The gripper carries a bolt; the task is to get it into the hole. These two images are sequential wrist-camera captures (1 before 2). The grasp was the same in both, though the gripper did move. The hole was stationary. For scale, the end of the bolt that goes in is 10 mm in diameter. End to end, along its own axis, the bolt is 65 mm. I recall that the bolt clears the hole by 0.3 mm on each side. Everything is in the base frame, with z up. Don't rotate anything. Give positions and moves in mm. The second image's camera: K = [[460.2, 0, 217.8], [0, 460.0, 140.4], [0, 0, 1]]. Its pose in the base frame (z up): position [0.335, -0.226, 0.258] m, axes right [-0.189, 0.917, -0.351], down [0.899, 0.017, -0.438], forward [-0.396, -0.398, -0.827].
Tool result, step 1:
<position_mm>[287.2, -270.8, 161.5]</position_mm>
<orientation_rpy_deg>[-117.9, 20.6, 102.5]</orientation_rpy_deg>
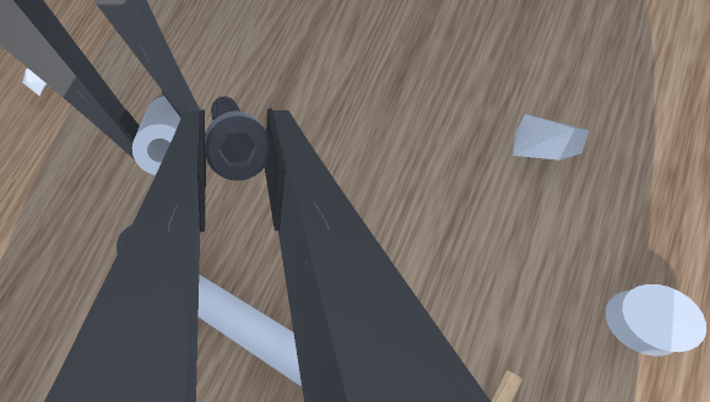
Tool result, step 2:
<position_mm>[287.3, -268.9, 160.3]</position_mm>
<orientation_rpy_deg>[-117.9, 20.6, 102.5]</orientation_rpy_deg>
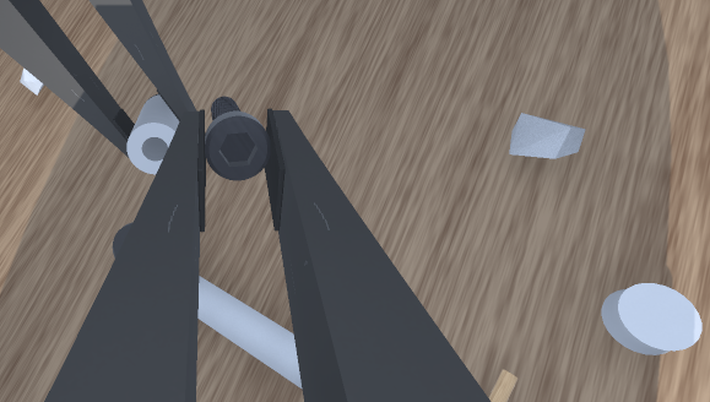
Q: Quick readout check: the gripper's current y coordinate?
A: -268.9 mm
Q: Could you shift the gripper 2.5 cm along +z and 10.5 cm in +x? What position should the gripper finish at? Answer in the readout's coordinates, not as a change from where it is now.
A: [392.3, -268.9, 185.3]
